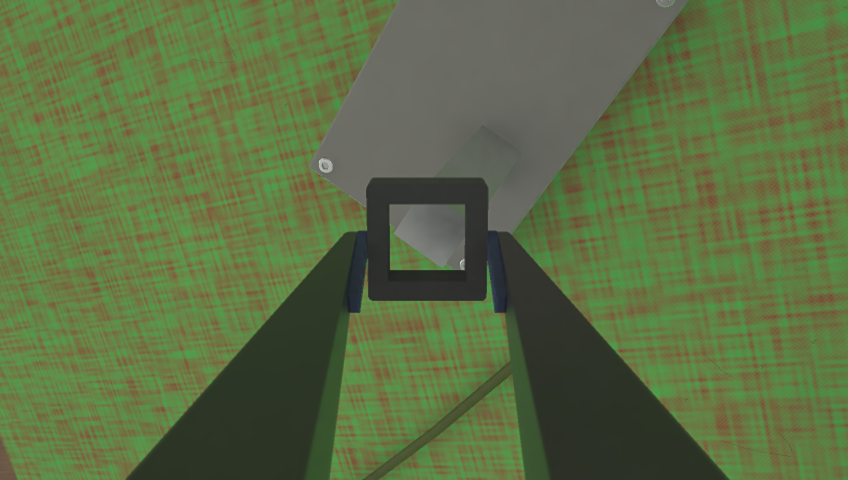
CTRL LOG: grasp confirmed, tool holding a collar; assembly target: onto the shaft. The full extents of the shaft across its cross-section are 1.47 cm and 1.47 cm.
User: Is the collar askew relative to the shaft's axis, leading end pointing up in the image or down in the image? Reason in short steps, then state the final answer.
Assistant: Leading end at (427, 233)
10 mm back along its center line: (427, 243)
If it were straight, that would be at (413, 251)
The difference has a component of 8.2 px up in the image
At about 4.23 px/mm, that's 8.2 / 4.23 = 1.9 mm
Its back end leans asin(1.9 / 10) = 11° that way, so its leading end points down in the image
Final answer: down

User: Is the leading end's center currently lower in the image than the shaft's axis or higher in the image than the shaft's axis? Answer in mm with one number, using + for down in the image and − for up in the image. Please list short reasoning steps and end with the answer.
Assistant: Leading end at (427, 233), shaft at (432, 229)
Gap along the axis ≈ 9.7 mm
Pushed straight on, it lands at (439, 218)
Its miss has a component of 11.7 px up in the image
Scale that way ≈ 3.85 px/mm
Offset = 11.7 / 3.85 = 3.0 mm
Final answer: -3.0

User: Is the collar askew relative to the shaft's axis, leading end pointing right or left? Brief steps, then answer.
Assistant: Leading end at (427, 233)
10 mm back along its center line: (427, 243)
If it were straight, that would be at (413, 251)
The difference has a component of 13.2 px right
At about 4.46 px/mm, that's 13.2 / 4.46 = 3.0 mm
Its back end leans asin(3.0 / 10) = 17° that way, so its leading end points left
Final answer: left

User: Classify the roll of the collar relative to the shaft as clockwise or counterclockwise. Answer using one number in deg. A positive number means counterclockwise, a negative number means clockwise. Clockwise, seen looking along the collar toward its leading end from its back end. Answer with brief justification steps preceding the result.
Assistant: Across its leading end, its midline runs from (370, 233) to (484, 233)
Matched to the shaft, that would run from (379, 203) to (474, 263)
So it's rolled about 33° counterclockwise
Final answer: 33
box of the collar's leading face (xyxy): [369, 177, 485, 288]
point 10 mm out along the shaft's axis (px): (419, 245)
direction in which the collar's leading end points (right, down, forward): [0.00, -0.22, 0.98]
